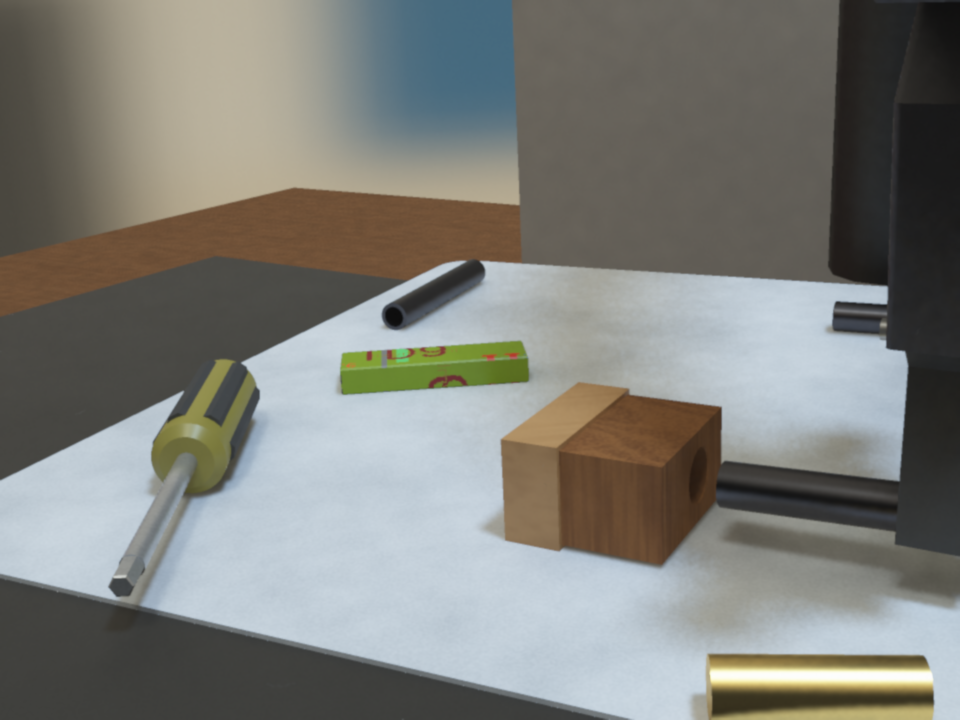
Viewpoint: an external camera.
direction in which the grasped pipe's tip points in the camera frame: [-0.87, -0.07, 0.48]
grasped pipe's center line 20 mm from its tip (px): (804, 494)

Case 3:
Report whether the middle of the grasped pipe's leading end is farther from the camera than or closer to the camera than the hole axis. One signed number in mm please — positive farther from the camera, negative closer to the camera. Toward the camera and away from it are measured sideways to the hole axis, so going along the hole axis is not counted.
-8

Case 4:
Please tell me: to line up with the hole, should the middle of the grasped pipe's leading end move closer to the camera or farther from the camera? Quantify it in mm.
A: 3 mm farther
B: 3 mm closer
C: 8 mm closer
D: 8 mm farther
D
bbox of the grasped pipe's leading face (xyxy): [715, 460, 730, 507]

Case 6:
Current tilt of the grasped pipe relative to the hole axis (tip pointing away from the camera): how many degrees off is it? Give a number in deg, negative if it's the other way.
1
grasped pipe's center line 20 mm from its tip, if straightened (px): (804, 497)
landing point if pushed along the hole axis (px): (689, 478)
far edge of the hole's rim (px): (707, 477)
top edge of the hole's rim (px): (703, 447)

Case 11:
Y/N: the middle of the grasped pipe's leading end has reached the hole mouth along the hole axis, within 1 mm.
no

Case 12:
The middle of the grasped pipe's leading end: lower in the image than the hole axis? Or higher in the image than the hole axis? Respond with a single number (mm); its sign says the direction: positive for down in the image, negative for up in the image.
1

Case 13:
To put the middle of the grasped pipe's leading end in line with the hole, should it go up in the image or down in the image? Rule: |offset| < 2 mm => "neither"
neither
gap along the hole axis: 9 mm
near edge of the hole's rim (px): (690, 474)

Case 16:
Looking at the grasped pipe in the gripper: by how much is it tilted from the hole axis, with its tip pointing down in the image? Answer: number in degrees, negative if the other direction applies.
2

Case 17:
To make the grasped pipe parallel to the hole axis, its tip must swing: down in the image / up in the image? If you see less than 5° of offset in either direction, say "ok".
ok
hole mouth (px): (699, 475)
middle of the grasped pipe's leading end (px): (723, 484)
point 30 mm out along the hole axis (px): (816, 494)
